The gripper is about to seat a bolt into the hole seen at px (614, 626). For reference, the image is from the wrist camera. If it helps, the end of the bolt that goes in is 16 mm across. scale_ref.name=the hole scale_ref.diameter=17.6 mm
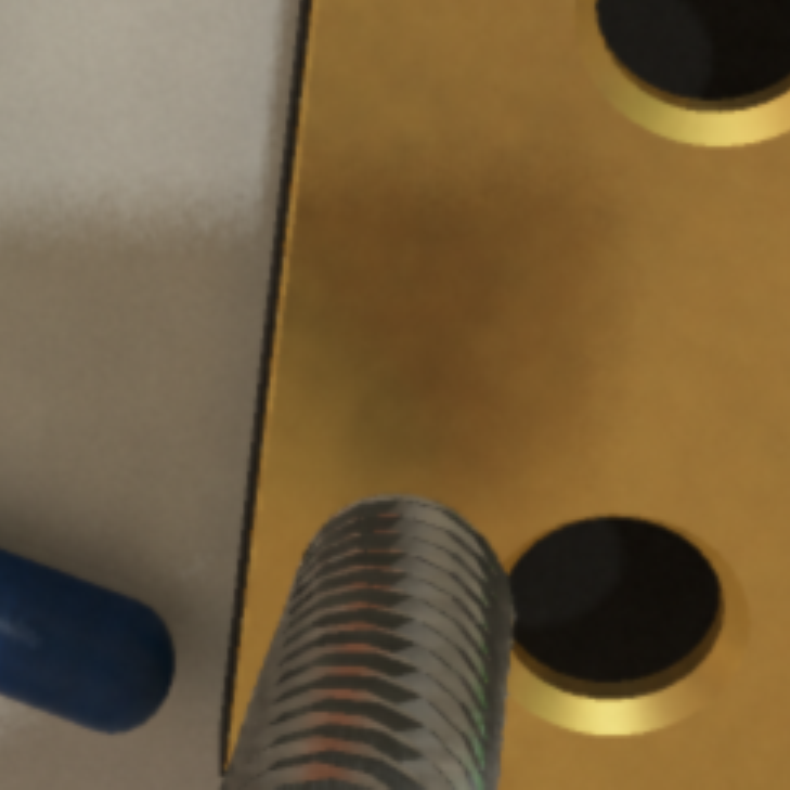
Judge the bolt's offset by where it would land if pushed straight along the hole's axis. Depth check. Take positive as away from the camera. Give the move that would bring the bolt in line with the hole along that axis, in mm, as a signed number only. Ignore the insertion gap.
+13
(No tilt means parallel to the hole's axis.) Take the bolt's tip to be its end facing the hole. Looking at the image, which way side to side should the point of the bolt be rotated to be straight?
Left
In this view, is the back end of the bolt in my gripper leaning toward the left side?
Yes
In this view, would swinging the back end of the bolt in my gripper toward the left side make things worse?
Yes
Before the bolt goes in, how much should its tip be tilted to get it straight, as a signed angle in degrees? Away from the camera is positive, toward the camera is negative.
-18°
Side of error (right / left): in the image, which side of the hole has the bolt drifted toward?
Left
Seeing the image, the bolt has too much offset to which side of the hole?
The left
